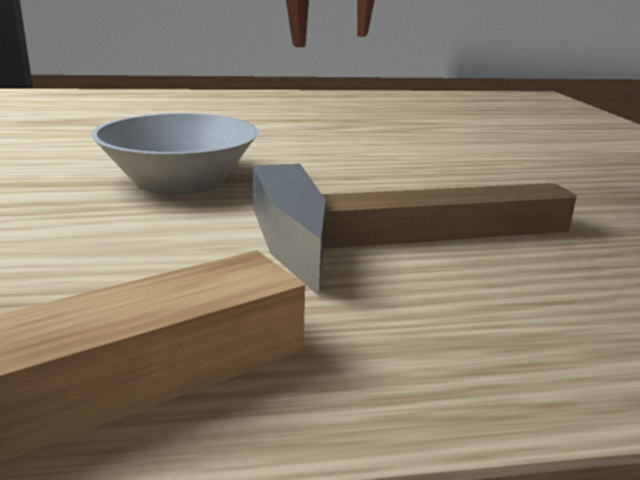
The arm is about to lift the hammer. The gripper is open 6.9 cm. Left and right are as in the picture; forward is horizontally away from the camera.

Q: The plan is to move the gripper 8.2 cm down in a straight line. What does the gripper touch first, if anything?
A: The hammer
